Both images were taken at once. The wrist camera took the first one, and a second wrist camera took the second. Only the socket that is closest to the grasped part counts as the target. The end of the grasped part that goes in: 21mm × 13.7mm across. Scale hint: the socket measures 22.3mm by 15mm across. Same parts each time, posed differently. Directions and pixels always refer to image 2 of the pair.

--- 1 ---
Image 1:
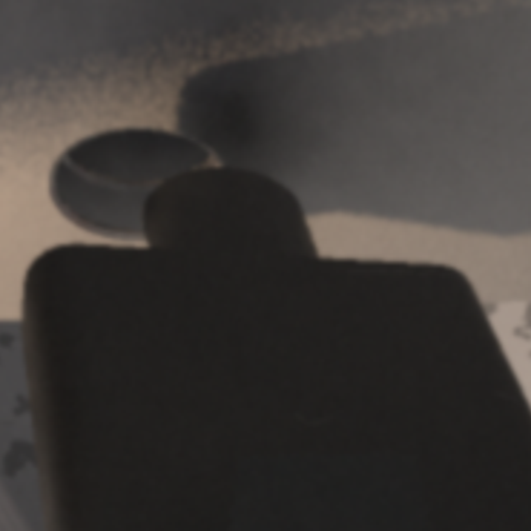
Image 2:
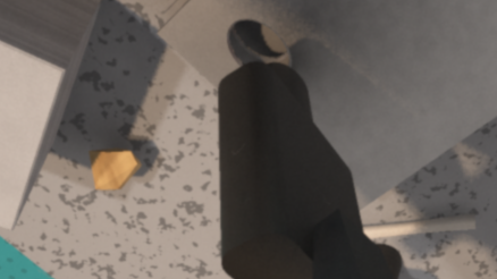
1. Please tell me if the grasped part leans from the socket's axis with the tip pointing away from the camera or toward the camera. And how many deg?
Toward, 5°
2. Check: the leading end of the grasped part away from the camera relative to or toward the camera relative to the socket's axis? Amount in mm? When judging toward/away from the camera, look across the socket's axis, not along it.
Away, 7.1 mm
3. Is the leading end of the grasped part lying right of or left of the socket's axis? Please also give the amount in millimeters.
Right, 8.0 mm
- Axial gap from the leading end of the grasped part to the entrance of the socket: 9.0 mm

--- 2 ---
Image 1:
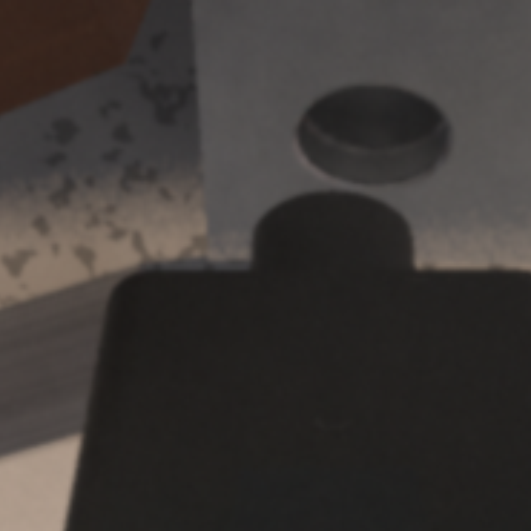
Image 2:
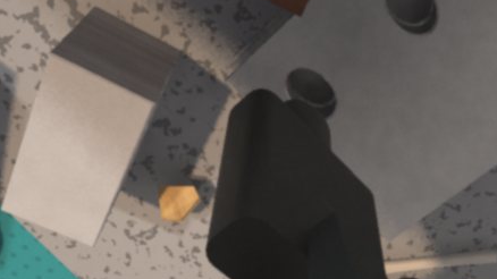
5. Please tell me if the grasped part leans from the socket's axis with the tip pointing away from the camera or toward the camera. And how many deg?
Toward, 3°
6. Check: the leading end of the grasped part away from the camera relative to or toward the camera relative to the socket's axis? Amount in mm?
Toward, 3.4 mm
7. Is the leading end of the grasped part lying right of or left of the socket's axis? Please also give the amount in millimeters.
Left, 2.5 mm
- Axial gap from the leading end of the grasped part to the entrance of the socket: 34.8 mm
